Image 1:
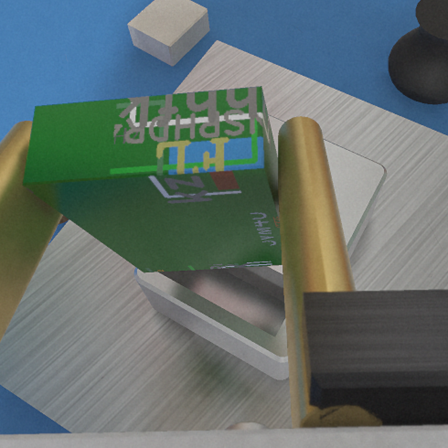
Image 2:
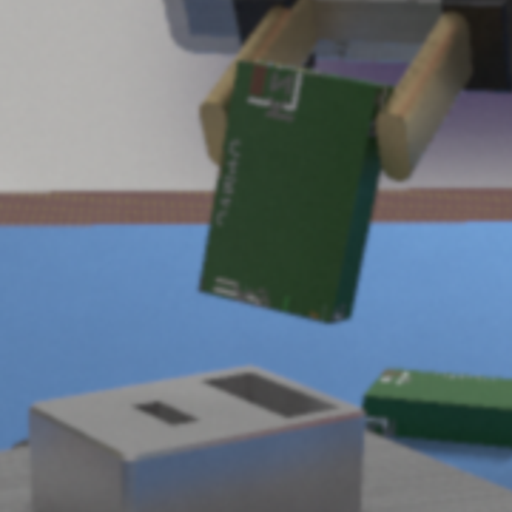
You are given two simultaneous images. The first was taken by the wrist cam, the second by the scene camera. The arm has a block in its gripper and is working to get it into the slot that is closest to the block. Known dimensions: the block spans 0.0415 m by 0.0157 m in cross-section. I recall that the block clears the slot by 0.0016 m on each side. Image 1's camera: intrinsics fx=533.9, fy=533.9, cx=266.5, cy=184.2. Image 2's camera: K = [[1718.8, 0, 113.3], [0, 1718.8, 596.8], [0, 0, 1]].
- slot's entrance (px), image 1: (228, 277)
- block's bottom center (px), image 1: (217, 241)
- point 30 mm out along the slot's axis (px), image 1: (221, 239)
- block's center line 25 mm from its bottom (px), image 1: (196, 211)
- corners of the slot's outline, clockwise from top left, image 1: (186, 224), (303, 285), (275, 337), (154, 270)
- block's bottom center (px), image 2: (274, 305)
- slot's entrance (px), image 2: (268, 394)
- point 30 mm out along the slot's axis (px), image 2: (271, 292)
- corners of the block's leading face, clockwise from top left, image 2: (197, 291), (221, 287), (351, 319), (330, 325)
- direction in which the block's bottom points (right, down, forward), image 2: [-0.15, 0.93, 0.34]
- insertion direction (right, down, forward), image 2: [0.01, 0.92, 0.39]
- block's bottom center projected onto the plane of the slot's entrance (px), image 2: (271, 395)
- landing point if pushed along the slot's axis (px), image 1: (223, 274)
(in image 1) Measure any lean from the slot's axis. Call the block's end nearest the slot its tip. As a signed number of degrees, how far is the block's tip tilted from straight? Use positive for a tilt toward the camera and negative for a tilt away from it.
-6°
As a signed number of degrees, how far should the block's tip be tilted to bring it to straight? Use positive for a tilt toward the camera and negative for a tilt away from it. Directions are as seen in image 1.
+6°
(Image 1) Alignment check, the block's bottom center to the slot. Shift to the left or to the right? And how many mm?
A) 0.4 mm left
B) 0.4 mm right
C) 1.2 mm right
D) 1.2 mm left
C
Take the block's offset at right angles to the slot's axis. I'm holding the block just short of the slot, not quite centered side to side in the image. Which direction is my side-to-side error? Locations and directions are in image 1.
Leftward.
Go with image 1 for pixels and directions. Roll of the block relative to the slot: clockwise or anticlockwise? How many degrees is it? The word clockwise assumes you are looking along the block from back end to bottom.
30° anticlockwise
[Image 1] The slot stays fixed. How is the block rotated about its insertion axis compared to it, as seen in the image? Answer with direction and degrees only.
counterclockwise 30 degrees
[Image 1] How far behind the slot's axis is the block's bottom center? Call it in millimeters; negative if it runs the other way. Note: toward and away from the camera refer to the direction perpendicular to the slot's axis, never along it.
+1.2
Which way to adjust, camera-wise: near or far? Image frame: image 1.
Near.
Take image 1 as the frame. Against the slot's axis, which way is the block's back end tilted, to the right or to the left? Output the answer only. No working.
left
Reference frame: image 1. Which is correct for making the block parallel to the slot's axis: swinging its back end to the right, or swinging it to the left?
right
